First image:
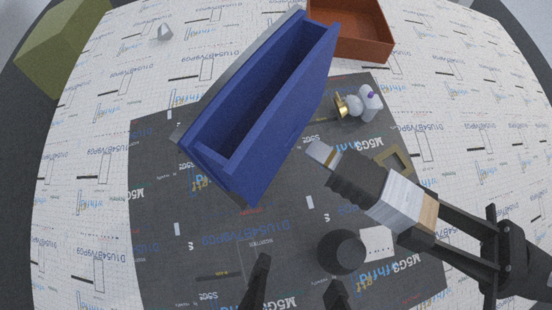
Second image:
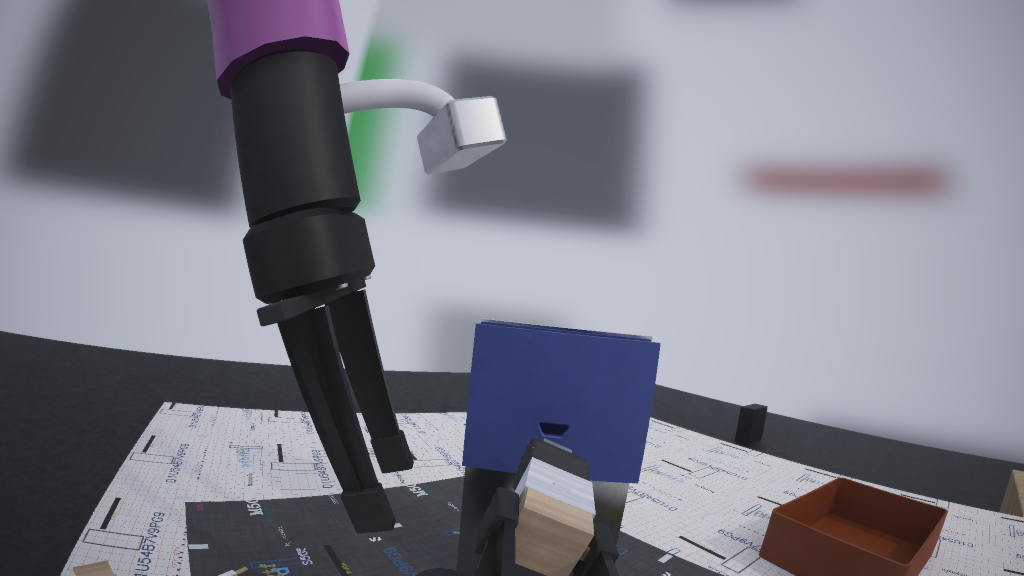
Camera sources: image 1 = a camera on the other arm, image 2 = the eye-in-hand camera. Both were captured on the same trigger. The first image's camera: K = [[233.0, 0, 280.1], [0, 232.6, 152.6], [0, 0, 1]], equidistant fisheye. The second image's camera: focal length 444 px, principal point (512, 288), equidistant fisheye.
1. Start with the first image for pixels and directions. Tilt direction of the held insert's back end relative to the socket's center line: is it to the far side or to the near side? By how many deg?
Near side, 1 degree
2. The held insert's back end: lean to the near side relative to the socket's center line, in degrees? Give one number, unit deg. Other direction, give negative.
1
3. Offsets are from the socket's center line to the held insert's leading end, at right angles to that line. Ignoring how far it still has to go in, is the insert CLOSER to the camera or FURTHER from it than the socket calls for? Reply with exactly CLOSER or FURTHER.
FURTHER
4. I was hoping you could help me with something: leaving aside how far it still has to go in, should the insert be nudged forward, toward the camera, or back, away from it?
forward
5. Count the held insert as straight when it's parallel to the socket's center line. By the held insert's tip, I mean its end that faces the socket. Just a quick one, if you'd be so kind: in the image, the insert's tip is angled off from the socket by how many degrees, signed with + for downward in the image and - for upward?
-3°
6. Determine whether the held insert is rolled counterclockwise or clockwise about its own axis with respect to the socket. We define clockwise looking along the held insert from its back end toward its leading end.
Clockwise
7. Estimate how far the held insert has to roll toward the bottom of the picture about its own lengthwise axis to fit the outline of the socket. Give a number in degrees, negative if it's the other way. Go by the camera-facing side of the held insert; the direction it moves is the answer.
18
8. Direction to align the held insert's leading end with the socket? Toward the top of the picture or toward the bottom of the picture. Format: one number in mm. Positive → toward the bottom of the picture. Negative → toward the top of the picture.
-1
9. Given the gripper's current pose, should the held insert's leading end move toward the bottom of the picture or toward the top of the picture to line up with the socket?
Up
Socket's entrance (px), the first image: (291, 136)
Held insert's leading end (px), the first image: (308, 147)
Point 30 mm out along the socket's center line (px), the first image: (334, 159)
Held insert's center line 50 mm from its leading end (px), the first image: (374, 188)
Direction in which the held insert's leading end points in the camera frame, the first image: [-0.83, -0.52, 0.20]
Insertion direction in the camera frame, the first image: [-0.86, -0.48, 0.18]
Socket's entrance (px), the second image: (553, 430)
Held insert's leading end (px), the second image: (555, 449)
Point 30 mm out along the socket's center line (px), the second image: (554, 448)
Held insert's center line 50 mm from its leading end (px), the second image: (551, 488)
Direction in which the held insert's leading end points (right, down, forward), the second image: [0.13, 0.03, 0.99]
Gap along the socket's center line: 12 mm
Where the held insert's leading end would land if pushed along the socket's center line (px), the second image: (554, 441)
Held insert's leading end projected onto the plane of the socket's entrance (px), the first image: (291, 138)
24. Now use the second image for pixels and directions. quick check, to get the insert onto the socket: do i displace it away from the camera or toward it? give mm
toward the camera, 6 mm
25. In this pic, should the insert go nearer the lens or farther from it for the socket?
Nearer
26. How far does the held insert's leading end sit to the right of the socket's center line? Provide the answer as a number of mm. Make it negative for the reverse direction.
0
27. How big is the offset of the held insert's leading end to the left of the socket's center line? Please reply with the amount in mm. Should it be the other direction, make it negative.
0
